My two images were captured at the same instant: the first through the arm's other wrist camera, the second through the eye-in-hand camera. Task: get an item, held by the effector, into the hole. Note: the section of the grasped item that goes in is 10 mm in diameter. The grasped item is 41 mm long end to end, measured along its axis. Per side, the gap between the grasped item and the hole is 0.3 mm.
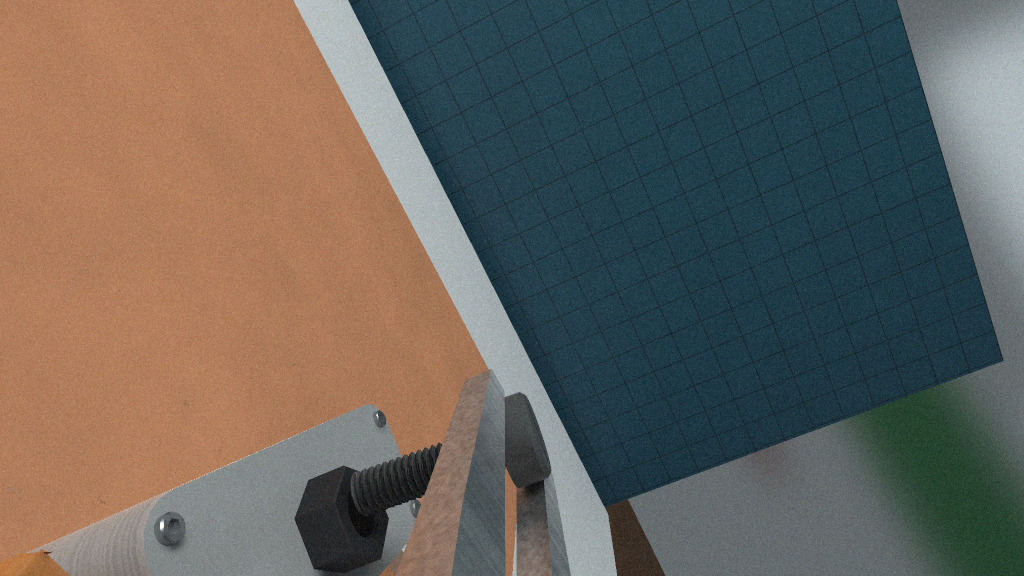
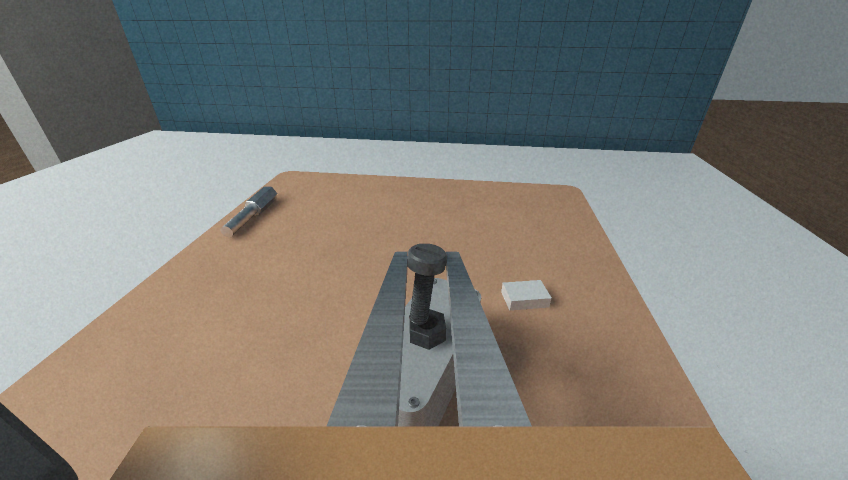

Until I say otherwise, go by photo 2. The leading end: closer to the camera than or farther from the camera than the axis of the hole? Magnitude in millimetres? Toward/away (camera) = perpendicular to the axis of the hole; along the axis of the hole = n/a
0.1 mm closer
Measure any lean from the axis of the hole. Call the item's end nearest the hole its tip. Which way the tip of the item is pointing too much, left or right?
It points too much to the left.
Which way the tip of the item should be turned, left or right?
It should be turned to the right.
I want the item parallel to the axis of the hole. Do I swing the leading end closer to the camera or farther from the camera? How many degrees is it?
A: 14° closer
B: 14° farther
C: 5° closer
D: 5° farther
D
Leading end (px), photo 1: (359, 494)
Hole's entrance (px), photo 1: (363, 511)
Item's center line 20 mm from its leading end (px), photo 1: (445, 464)
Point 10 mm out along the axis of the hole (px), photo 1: (402, 495)
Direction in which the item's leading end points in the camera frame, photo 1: [-0.94, 0.34, 0.05]
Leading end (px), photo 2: (418, 318)
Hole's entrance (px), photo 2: (427, 321)
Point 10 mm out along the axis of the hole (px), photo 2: (427, 307)
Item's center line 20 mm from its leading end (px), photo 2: (422, 288)
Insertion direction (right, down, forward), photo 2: [0.00, 0.85, 0.53]
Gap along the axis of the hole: 1.9 mm
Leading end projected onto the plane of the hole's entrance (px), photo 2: (418, 321)
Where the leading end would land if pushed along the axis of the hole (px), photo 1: (352, 497)
